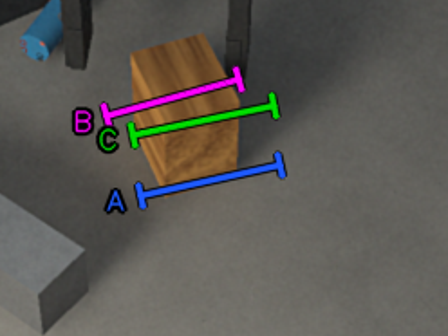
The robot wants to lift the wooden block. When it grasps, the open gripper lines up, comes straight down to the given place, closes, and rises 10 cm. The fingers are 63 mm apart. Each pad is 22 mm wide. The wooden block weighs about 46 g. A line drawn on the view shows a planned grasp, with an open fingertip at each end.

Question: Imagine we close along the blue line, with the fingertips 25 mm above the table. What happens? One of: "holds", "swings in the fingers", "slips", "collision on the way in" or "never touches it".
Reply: never touches it
